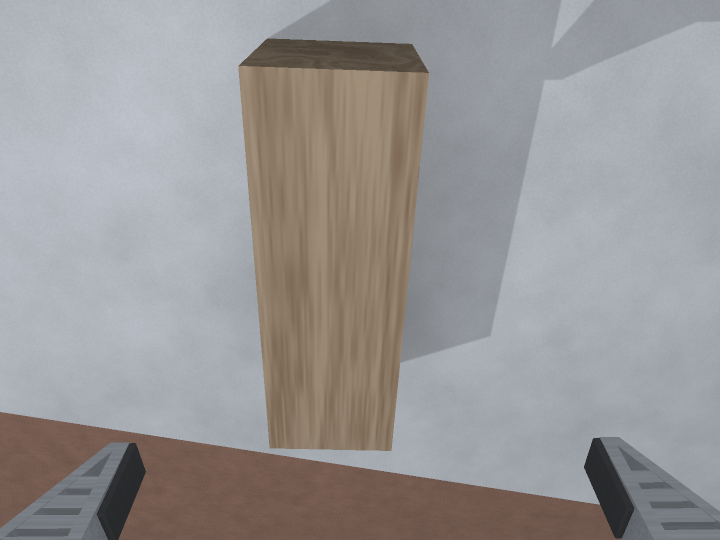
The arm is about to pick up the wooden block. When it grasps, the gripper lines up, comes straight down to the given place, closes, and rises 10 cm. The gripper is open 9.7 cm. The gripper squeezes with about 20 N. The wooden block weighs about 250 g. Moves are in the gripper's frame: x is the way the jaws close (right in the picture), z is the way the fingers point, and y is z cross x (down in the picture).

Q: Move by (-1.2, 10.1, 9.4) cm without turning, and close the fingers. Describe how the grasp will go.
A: The fingers miss it, and close on air.

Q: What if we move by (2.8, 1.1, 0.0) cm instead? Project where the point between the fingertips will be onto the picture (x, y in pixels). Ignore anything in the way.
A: (487, 485)
